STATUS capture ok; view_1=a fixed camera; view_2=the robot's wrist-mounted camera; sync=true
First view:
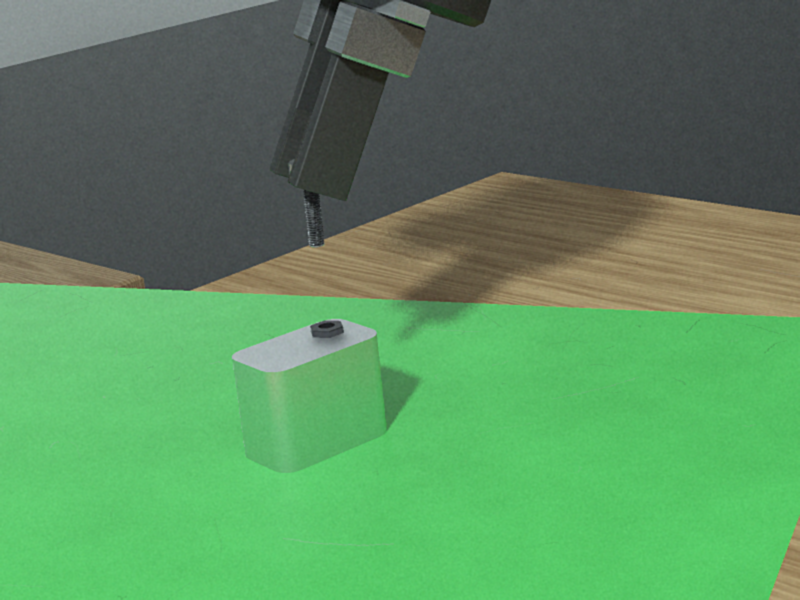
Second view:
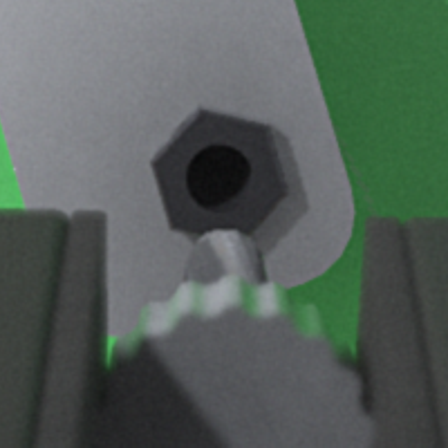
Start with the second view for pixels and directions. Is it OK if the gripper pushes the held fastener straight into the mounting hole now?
Yes. It's lined up and straight, so guide it straight in.
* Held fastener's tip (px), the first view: (317, 245)
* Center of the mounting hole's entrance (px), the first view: (326, 325)
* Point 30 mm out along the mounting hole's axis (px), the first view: (317, 250)
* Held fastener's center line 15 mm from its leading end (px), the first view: (312, 206)
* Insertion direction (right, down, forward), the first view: [0.10, 0.94, 0.32]
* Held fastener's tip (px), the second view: (225, 269)
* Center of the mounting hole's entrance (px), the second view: (219, 178)
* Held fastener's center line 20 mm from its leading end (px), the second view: (228, 365)
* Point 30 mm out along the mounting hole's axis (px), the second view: (221, 262)
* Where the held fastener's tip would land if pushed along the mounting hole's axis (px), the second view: (221, 178)
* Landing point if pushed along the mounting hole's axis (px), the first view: (326, 325)
